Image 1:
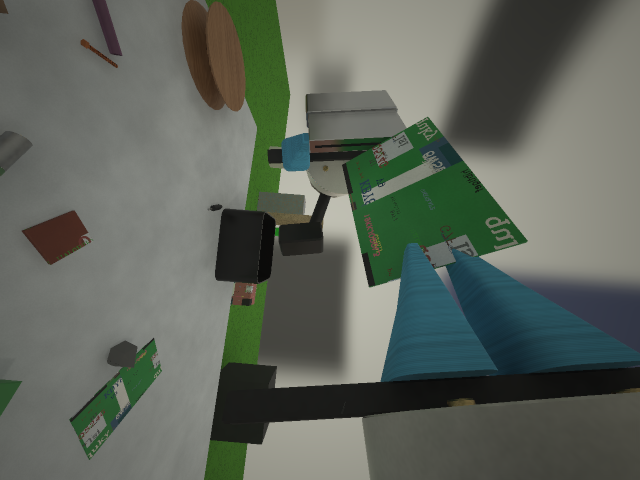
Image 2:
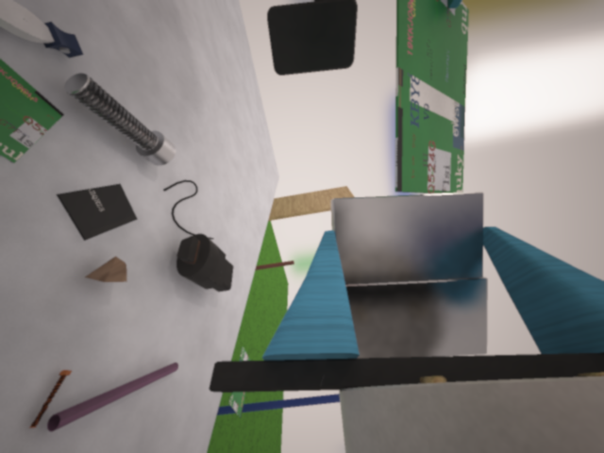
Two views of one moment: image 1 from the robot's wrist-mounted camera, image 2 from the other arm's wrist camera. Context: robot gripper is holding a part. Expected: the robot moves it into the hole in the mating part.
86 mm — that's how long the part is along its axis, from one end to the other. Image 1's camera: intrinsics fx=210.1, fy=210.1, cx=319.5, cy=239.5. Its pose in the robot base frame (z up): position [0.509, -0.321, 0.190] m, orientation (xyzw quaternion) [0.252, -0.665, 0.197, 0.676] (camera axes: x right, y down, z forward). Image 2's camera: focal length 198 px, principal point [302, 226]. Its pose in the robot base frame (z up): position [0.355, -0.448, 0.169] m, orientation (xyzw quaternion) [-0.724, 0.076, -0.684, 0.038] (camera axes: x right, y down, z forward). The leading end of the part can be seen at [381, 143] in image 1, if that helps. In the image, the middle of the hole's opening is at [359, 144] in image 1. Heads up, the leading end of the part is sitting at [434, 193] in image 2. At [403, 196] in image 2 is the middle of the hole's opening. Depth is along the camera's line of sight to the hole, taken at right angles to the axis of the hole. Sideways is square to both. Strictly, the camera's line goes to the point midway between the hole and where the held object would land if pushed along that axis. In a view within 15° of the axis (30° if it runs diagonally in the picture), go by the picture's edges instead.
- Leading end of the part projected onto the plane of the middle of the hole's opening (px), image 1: [381, 142]
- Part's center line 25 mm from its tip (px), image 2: [435, 133]

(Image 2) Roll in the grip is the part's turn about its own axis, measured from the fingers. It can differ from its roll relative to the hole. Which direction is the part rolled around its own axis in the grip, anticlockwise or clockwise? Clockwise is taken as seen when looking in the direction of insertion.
Anticlockwise

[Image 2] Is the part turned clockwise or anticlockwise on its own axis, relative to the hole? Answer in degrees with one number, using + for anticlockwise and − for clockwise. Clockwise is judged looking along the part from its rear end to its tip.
31

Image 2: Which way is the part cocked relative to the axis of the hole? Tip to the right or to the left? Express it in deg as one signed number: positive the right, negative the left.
-1

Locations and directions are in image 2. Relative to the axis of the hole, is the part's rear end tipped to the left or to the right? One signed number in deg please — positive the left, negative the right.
-1

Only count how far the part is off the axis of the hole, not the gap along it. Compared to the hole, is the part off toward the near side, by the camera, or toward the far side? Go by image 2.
Toward the far side, 7.3 mm.

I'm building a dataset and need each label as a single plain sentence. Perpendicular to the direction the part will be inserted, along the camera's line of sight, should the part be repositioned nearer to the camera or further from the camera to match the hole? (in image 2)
It should be repositioned nearer to the camera.
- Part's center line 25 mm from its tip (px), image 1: [392, 167]
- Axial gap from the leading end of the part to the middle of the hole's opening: 0.4 mm
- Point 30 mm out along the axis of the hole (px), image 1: [368, 174]
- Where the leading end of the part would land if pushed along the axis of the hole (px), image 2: [434, 194]
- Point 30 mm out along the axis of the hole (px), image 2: [402, 123]

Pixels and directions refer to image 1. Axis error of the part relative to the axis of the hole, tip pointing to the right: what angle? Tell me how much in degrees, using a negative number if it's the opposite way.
-1
